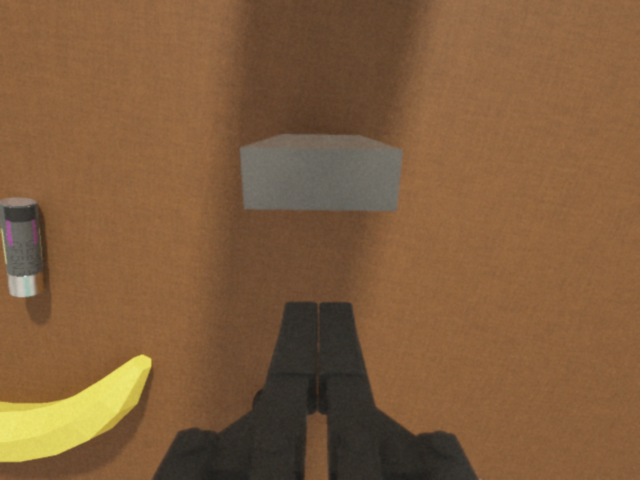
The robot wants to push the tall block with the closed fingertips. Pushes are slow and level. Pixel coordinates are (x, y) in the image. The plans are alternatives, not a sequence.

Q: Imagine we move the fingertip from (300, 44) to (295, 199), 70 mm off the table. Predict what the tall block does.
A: It starts to tip over.

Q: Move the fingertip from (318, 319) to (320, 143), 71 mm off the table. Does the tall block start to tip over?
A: Yes.
